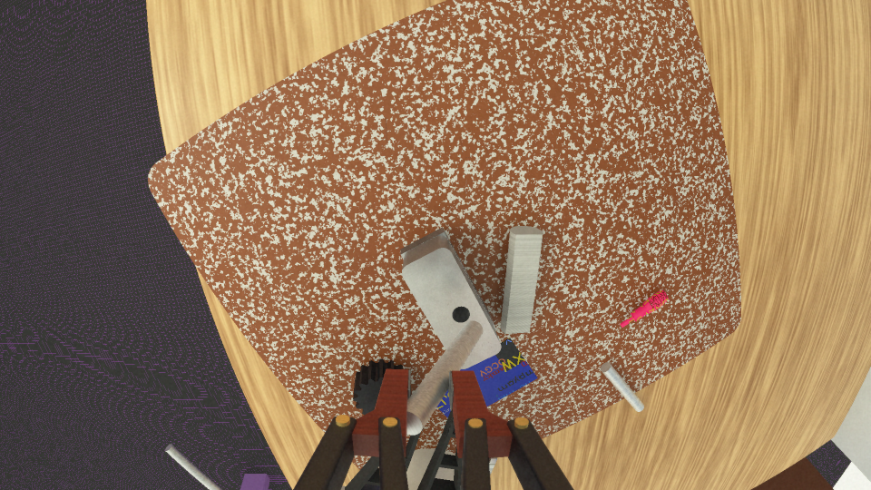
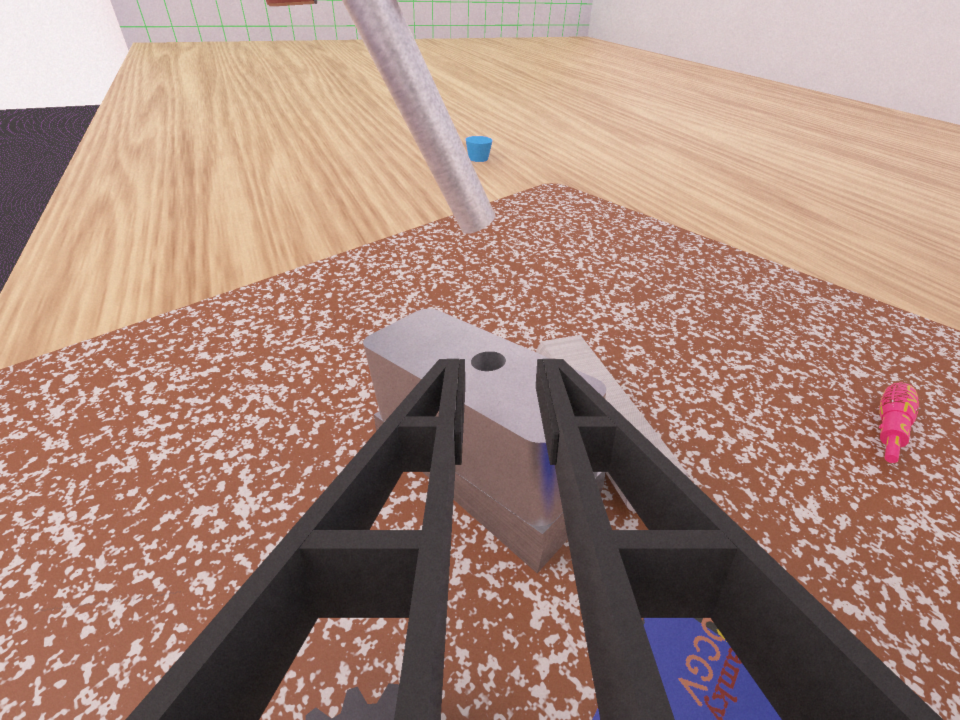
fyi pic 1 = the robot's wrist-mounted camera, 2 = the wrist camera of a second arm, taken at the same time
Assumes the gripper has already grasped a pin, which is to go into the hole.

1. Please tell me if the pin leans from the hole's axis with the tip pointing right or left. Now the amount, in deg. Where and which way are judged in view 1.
Right, 21 degrees
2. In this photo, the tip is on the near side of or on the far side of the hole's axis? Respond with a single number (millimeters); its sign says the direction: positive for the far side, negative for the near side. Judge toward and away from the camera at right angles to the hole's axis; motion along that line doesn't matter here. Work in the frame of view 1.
-8.2
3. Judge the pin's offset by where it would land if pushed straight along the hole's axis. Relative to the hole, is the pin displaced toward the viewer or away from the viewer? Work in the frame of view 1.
Toward the viewer
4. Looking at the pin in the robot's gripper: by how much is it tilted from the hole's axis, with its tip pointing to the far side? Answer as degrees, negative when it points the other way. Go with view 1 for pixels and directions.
7
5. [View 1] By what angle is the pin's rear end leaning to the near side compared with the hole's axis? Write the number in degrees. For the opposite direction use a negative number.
7
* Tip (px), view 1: (473, 329)
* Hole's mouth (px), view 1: (461, 314)
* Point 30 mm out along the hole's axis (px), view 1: (465, 336)
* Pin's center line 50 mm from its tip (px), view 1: (441, 376)
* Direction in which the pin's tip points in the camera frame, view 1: [0.33, -0.20, 0.92]
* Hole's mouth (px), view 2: (488, 361)
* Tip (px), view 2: (478, 222)
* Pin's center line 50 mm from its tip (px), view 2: (382, 27)
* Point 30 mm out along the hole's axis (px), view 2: (482, 271)
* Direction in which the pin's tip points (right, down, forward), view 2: [0.42, 0.69, 0.59]
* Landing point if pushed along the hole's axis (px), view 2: (486, 344)
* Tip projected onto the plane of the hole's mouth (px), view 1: (465, 300)
